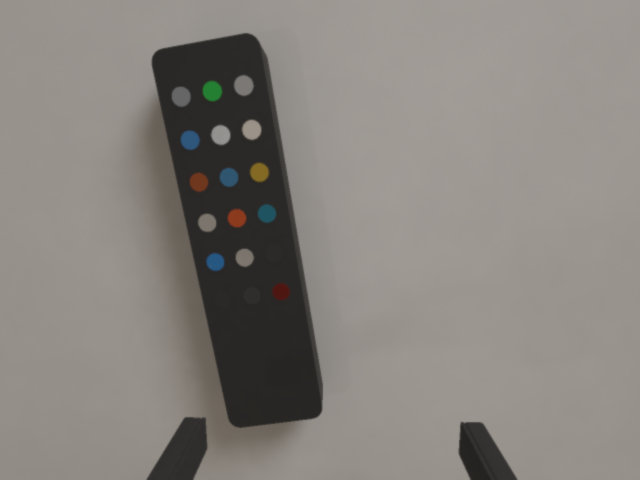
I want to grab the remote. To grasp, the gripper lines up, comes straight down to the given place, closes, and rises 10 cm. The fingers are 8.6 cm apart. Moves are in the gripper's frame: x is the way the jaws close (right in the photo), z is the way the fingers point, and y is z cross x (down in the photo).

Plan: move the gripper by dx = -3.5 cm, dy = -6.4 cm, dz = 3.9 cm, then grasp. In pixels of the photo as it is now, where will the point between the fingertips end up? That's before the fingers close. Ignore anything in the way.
(249, 232)

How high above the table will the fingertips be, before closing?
0.8 cm

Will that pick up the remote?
Yes.

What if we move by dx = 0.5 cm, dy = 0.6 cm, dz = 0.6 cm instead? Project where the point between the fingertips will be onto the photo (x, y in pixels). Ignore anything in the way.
(345, 439)
